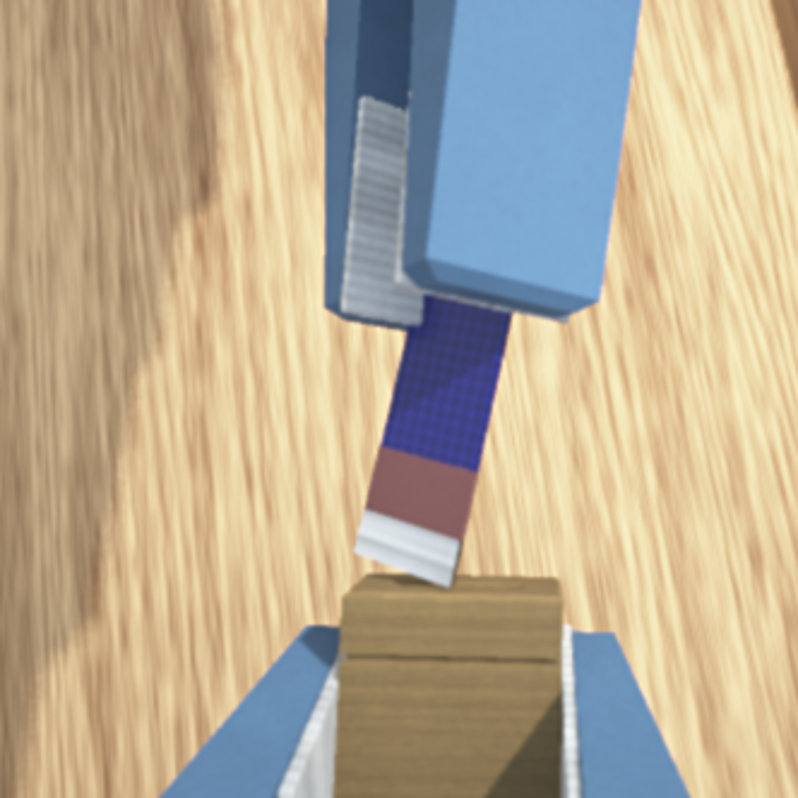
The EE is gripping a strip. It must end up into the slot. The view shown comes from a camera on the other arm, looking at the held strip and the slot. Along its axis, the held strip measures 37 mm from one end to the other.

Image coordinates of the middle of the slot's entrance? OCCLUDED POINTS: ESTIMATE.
(457,583)
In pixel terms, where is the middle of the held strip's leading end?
(402,569)
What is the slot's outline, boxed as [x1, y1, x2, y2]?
[393, 580, 520, 586]
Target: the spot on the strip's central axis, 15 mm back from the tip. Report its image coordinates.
(439,404)
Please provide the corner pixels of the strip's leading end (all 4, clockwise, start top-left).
(353,552), (359,551), (454,586), (449,587)
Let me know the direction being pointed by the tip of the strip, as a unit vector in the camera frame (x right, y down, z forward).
[-0.21, 0.97, -0.09]
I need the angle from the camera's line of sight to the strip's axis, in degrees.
77
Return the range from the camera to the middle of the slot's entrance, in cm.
7.1 cm
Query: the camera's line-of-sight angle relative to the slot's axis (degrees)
78
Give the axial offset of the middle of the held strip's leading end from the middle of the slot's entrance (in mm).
1
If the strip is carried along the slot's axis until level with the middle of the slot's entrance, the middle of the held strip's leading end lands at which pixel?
(402,582)
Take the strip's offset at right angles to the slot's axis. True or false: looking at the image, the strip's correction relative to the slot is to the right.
True
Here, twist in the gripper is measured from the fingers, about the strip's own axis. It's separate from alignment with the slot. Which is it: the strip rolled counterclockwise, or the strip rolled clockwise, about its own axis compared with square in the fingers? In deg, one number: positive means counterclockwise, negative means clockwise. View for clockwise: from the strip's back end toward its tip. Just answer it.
+28
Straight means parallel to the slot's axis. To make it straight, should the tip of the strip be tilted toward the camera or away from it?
The tip should be tilted 2° toward the camera.
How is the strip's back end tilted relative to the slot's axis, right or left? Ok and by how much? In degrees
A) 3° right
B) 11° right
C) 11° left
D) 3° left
B
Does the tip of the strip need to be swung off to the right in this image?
Yes.
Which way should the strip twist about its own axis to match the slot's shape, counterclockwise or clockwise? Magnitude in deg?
26° counterclockwise
